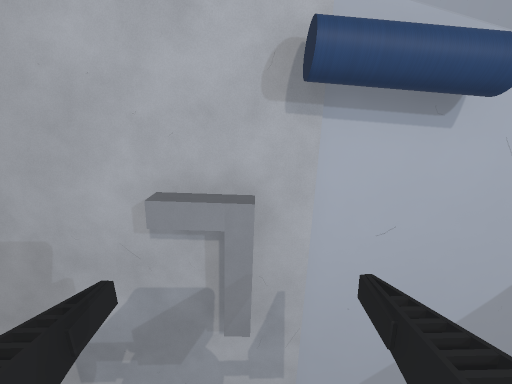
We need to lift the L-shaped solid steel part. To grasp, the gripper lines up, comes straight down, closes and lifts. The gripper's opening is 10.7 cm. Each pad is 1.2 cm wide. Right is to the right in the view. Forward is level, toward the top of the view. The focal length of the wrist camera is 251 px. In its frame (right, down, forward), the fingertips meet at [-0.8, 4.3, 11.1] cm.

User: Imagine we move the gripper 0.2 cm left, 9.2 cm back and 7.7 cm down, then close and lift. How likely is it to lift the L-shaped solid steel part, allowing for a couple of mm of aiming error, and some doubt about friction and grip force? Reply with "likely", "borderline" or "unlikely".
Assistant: borderline

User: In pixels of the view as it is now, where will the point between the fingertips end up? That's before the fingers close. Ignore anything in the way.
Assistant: [243, 324]
